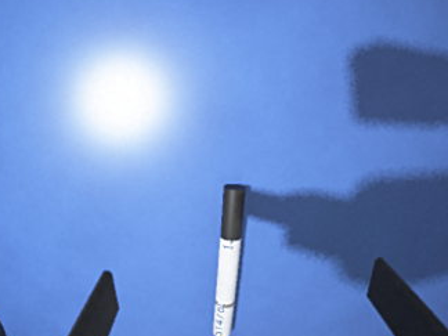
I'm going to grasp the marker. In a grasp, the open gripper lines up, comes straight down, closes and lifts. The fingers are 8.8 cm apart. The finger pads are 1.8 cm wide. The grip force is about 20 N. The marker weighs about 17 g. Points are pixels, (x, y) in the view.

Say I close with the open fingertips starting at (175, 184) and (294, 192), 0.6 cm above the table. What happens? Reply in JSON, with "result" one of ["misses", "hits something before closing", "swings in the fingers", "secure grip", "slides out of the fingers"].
{"result": "secure grip"}
